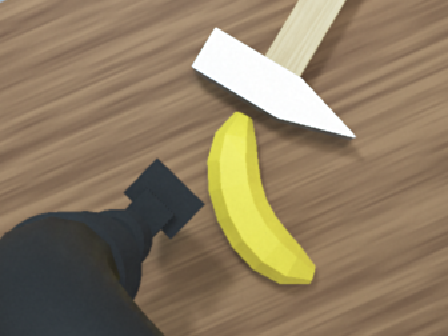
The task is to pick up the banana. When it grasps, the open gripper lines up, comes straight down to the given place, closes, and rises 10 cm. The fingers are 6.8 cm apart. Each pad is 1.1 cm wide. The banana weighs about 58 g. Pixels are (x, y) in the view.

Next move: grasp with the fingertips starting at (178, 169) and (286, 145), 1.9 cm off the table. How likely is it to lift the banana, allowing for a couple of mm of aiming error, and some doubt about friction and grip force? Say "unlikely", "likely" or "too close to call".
too close to call
